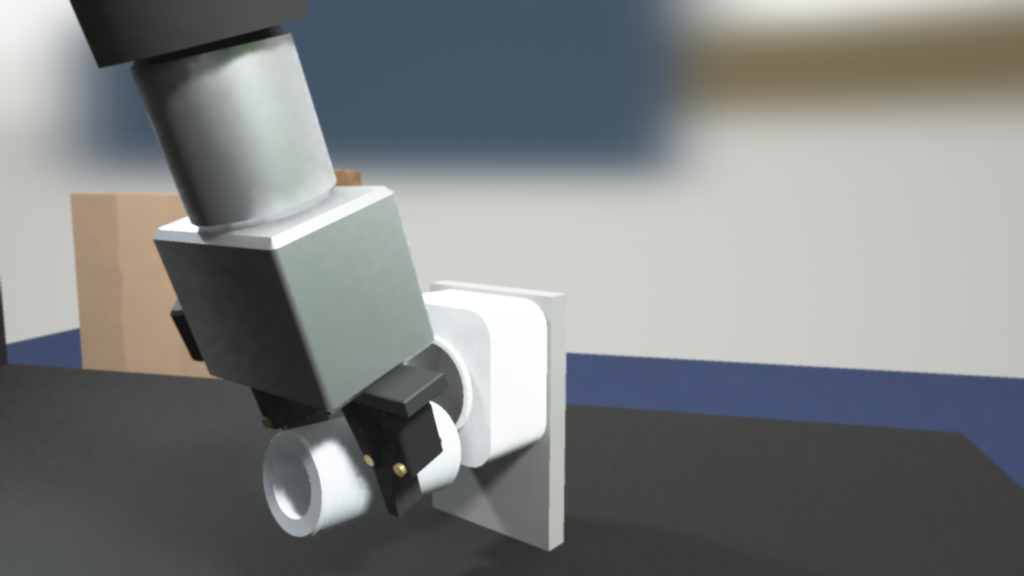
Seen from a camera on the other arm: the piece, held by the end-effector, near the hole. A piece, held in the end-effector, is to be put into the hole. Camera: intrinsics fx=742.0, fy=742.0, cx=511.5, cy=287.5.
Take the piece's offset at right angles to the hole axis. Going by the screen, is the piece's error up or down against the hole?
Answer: The error is down on the screen.
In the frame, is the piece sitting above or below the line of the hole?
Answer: Below
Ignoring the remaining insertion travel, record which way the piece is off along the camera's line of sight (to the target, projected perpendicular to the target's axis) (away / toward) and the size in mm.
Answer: Away, 10.2 mm
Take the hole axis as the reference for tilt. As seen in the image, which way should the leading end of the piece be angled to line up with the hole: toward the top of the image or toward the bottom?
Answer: top
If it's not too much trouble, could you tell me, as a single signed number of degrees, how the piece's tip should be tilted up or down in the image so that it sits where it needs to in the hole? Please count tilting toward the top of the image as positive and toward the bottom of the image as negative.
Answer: +2.8°
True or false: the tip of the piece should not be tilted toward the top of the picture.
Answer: False
